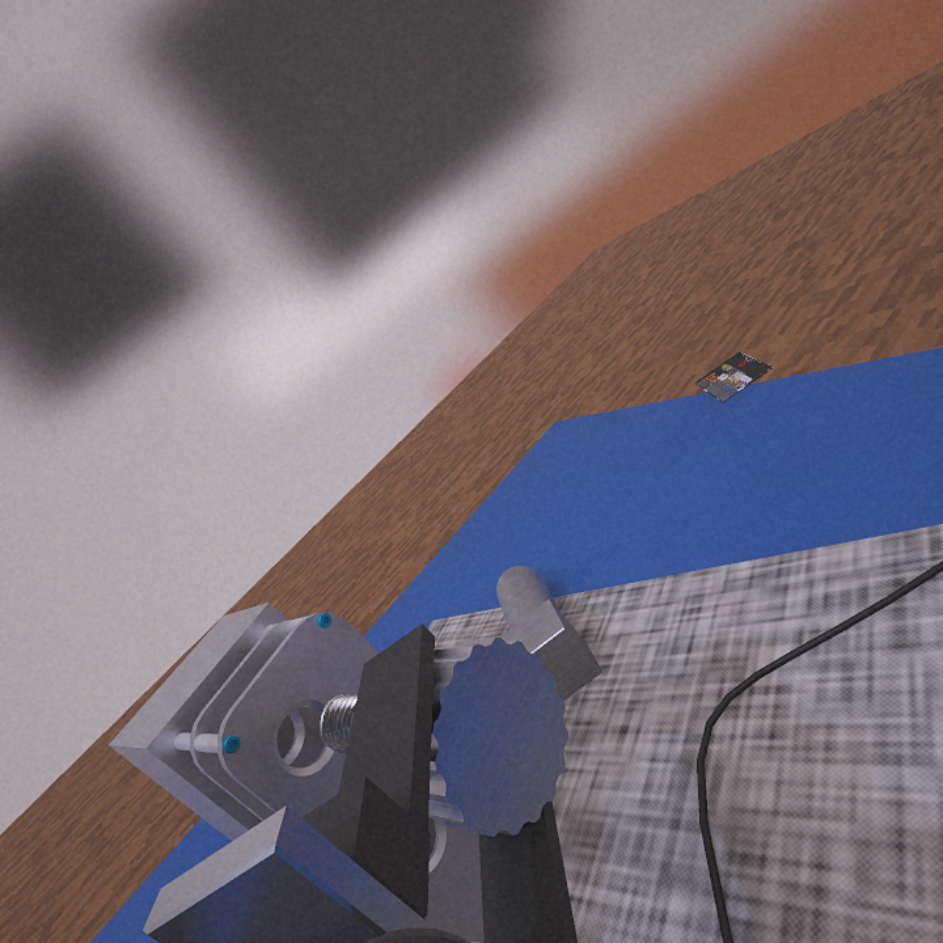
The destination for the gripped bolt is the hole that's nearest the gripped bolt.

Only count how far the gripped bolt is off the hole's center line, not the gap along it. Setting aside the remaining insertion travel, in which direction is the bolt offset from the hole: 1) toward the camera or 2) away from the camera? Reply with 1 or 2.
2

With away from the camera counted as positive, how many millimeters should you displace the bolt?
-2.8 mm

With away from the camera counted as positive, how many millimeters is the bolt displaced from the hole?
2.8 mm

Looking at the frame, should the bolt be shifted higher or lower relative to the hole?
Lower

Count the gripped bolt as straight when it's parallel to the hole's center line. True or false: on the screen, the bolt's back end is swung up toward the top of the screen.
False

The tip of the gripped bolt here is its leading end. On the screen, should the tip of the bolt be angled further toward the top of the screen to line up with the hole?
No
